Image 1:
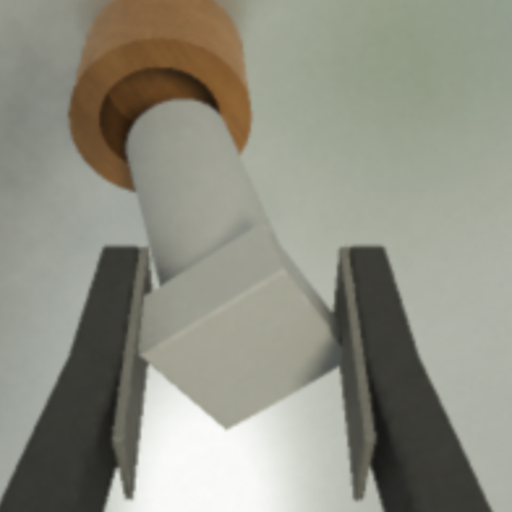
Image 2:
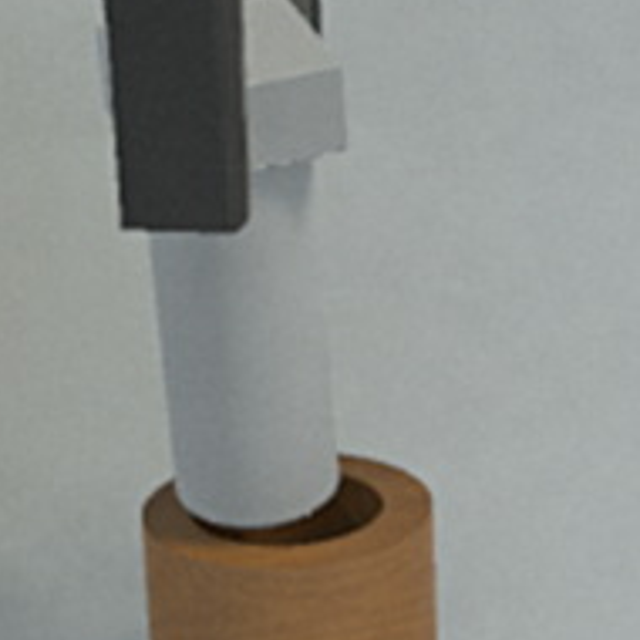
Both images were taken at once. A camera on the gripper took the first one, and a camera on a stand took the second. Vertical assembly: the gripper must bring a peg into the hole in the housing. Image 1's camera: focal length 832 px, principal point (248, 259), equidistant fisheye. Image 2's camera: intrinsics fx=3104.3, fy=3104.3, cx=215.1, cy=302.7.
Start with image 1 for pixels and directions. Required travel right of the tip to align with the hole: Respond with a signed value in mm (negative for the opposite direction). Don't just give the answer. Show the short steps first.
Tip at (176, 141), hole at (159, 121)
Gap along the axis ≈ 4.2 mm
Pushed straight in, it lands at (176, 132)
Its miss has a component of 17.3 px right
Scale that way ≈ 4.47 px/mm
Offset = 17.3 / 4.47 = 3.9 mm
=> -3.9
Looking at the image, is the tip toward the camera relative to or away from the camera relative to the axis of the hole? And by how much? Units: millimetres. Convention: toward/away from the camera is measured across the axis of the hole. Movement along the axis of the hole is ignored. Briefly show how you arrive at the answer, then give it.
Image 1: tip at (176, 141), hole at (159, 121)
Image 2: tip at (258, 488), hole at (286, 507)
Let g be the gap along the axis, d the offset away from image 1's camera, and s the offset to the right in image 1
s ≈ 3.9 mm
In image 1 it looks 4.4 mm out along the axis: 0.5 g + 0.86 d - 0.02 s = 4.4
In image 2 it looks 2.7 mm out along the axis: 0.92 g + 0.13 d - 0.37 s = 2.7
Solving: g = 4.1 mm, d = 2.8 mm
=> away, 2.8 mm
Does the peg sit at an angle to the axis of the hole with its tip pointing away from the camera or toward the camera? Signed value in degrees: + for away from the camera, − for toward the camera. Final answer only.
2
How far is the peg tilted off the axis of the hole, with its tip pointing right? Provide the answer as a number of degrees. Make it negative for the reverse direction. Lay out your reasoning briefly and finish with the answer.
Tip at (176, 141)
50 mm back along its center line: (227, 285)
If it were straight, that would be at (175, 293)
The difference has a component of 51.2 px right
At about 5.78 px/mm, that's 51.2 / 5.78 = 8.9 mm
Its tail end leans asin(8.9 / 50) = 10° that way, so its tip points left
=> -10
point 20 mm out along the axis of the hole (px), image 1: (157, 170)
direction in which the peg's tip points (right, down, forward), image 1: [-0.24, -0.61, 0.75]
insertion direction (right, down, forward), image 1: [-0.06, -0.64, 0.76]
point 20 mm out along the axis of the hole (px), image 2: (279, 373)
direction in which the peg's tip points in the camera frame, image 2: [0.09, 0.87, 0.49]
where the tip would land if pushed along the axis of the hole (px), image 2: (259, 516)
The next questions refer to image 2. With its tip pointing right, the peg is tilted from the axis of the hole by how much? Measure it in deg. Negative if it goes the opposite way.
2
